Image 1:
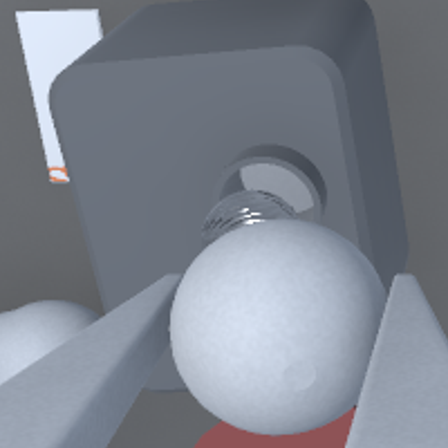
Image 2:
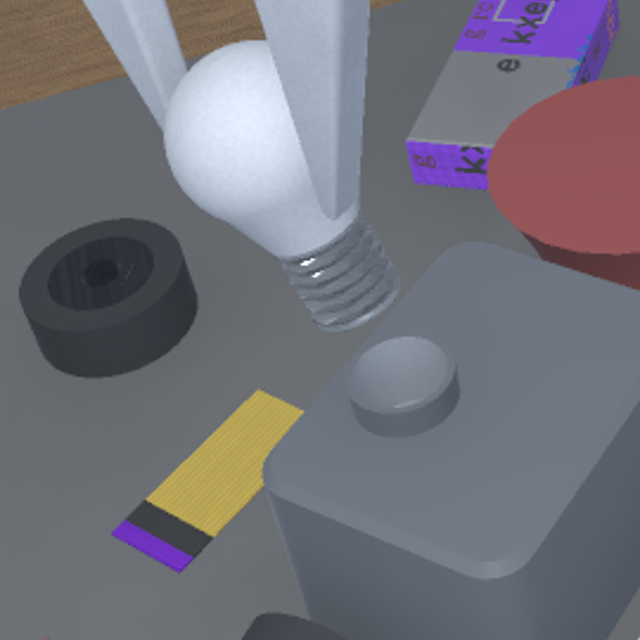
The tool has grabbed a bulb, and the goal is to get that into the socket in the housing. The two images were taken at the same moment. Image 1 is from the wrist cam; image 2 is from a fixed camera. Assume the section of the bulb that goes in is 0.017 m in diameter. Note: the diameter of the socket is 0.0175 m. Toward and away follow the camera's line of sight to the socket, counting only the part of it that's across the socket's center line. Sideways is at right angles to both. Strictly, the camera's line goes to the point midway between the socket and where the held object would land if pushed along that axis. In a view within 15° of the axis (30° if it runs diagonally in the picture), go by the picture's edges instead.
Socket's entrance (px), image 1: (266, 207)
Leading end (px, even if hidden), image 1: (250, 234)
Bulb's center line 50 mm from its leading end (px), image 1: (297, 370)
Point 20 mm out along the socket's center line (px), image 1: (242, 254)
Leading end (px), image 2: (359, 302)
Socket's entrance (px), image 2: (399, 371)
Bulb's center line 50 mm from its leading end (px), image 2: (219, 63)
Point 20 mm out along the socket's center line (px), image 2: (380, 291)
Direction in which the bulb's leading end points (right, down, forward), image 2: [0.39, 0.81, 0.43]
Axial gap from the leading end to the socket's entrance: 19.8 mm
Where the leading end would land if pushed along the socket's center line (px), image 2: (379, 381)
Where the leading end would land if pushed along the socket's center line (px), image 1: (274, 189)
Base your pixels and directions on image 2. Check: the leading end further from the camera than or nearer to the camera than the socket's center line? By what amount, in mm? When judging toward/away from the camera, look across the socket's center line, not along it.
Nearer, 1.0 mm
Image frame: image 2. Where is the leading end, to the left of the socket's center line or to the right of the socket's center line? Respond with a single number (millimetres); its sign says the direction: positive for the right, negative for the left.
-3.9
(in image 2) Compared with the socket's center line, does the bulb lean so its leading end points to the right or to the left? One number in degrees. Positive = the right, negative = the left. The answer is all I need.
14
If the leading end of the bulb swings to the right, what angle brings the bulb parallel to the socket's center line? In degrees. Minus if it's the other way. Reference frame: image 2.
-14
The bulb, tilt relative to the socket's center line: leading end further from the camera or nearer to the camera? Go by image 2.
Nearer
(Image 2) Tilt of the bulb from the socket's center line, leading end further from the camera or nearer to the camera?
Nearer
